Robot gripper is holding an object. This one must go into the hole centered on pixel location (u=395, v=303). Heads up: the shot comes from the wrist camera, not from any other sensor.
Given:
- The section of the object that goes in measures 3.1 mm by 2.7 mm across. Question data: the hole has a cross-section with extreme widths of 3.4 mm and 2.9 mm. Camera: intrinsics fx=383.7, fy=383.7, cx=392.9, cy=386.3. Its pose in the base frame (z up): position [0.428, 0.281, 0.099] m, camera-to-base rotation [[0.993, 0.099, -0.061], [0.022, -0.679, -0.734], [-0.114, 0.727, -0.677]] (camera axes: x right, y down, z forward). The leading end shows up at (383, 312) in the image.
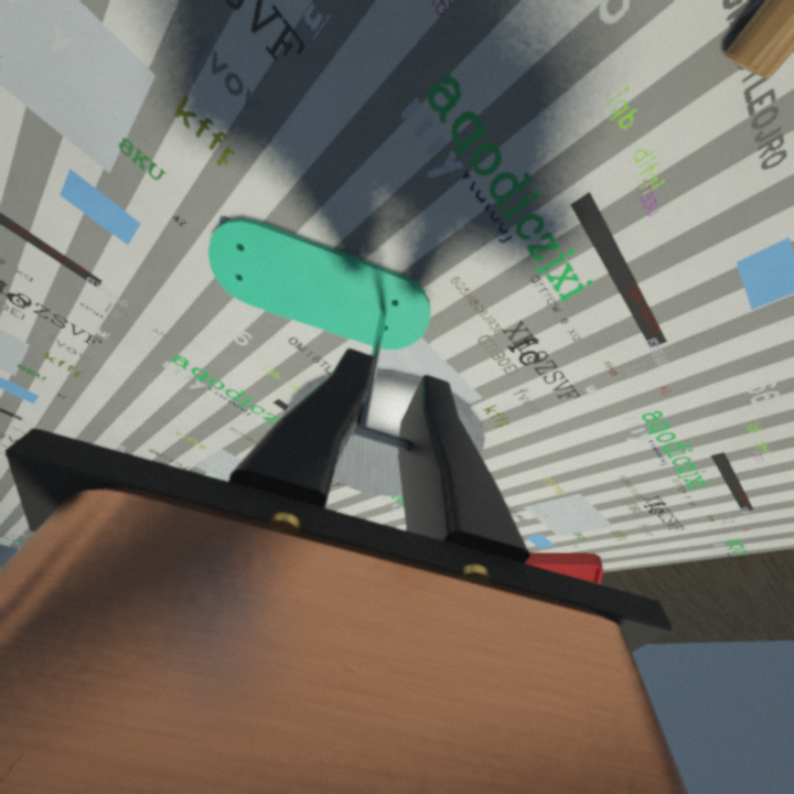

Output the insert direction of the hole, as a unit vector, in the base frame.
[0.00, 0.00, -1.00]
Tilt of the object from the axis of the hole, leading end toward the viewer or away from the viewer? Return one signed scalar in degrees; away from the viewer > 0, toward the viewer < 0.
13
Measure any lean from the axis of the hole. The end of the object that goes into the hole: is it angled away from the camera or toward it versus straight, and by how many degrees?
Away from the camera, 13°
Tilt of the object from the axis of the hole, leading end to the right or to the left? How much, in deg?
1° left
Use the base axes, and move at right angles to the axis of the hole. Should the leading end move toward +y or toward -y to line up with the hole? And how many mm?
5.2 mm +y
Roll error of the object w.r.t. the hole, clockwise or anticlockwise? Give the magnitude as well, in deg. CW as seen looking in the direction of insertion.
Hard to tell from this view: somewhere between 20° clockwise and 22° anticlockwise. A closer look or another angle would help.
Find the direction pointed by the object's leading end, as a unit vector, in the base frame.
[-0.05, -0.22, -0.97]
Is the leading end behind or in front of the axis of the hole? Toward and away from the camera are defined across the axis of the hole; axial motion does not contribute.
behind
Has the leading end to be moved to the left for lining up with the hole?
no
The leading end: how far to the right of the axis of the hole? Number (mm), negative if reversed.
-3.9
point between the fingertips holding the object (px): (388, 392)
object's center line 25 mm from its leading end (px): (378, 340)
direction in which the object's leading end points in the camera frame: [0.06, -0.57, 0.82]
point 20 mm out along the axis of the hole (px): (389, 333)
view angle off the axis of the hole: 35°
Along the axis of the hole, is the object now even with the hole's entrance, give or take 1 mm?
yes
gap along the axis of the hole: 0.4 mm
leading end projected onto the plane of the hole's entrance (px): (383, 312)
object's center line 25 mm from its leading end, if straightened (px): (375, 351)
